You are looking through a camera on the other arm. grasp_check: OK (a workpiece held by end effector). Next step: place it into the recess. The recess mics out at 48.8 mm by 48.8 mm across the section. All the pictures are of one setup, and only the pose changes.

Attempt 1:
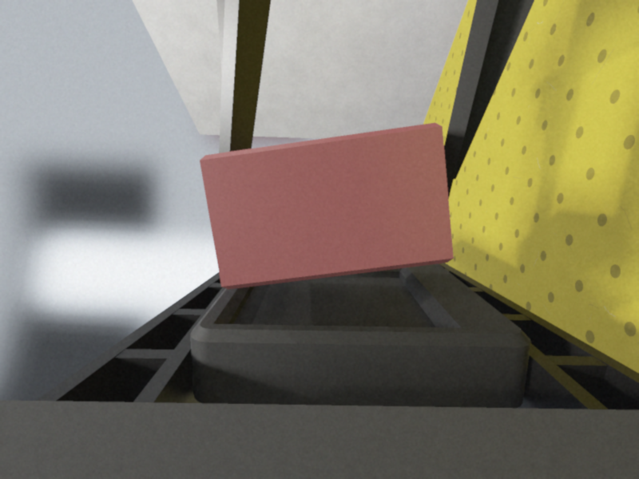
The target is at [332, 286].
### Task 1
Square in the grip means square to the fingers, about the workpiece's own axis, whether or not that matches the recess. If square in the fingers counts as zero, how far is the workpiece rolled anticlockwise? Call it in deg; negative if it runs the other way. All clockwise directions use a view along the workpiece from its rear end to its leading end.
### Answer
18

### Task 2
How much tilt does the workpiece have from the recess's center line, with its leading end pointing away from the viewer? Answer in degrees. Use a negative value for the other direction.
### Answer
-3

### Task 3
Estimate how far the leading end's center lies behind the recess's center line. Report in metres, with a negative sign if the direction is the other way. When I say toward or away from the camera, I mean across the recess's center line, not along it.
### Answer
-0.0036

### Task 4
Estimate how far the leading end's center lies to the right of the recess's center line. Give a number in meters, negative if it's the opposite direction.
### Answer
0.0004

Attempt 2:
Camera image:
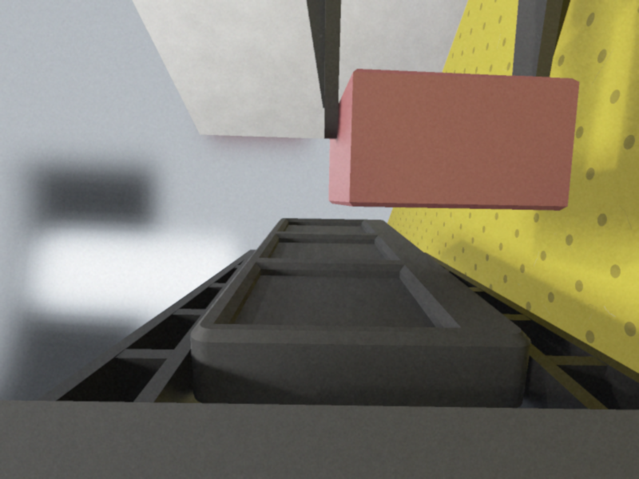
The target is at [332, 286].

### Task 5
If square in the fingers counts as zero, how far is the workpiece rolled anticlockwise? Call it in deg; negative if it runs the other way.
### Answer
4

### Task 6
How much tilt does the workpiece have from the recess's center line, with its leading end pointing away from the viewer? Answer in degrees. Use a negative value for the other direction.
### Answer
-4

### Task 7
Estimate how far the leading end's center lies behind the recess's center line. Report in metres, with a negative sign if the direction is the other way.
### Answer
0.0058

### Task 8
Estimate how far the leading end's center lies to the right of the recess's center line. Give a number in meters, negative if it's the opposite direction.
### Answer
0.0236

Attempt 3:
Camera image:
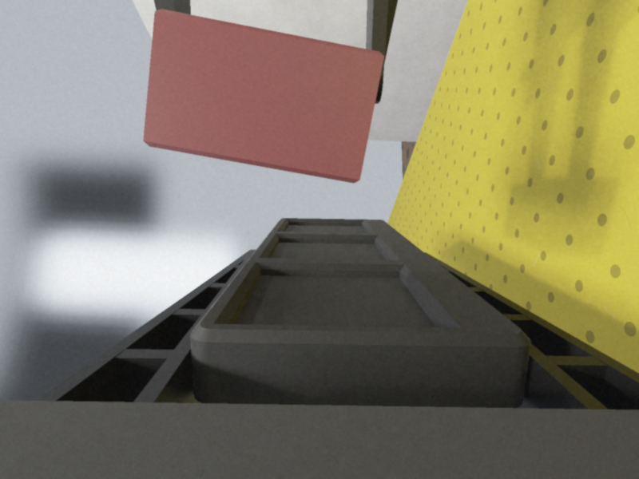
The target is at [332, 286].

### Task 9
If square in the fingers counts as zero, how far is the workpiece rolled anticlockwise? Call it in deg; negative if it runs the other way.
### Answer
0

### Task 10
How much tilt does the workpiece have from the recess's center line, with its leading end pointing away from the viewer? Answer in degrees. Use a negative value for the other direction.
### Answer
0

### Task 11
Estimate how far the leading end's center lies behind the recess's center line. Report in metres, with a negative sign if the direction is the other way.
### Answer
0.0070

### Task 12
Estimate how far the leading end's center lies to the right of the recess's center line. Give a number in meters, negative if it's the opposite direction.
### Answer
-0.0190
